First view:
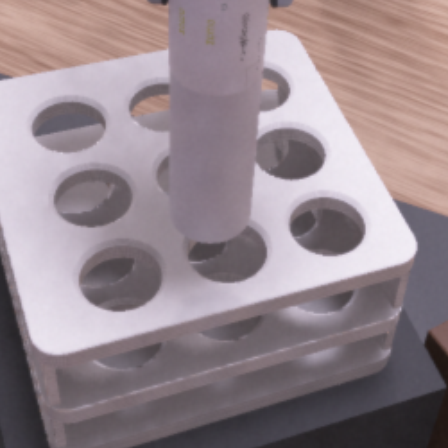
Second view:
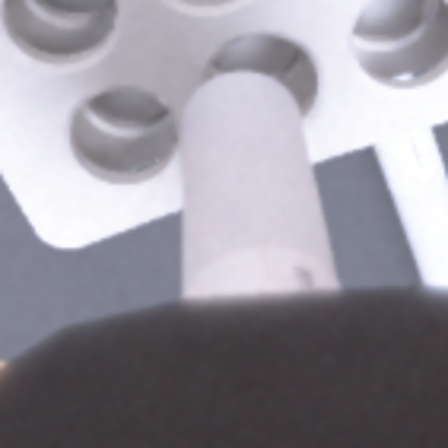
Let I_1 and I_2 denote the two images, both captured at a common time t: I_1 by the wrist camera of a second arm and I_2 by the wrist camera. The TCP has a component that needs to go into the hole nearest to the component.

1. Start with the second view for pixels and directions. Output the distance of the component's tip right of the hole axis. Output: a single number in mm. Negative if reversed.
-6

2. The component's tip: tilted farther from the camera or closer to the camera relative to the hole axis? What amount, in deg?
closer, 2 degrees

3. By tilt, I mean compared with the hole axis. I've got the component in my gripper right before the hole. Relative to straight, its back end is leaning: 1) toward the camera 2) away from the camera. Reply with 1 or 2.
2

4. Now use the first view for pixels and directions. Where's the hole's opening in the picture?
[227, 247]

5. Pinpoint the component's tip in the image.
[210, 212]

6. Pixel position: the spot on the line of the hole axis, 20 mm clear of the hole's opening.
[229, 205]

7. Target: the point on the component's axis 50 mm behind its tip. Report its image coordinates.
[215, 95]

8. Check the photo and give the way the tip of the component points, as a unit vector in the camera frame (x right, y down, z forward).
[-0.09, 0.66, 0.75]

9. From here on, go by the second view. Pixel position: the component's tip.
[241, 122]

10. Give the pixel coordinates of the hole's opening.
[263, 89]

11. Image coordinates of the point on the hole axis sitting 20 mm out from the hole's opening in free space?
[270, 127]

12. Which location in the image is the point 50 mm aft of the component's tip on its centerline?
[257, 264]

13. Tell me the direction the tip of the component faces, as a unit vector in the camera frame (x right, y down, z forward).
[-0.08, -0.73, 0.67]

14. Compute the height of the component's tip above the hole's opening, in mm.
17 mm

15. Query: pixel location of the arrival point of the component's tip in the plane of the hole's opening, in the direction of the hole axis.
[237, 91]

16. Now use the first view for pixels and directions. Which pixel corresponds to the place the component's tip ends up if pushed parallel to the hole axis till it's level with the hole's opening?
[209, 247]
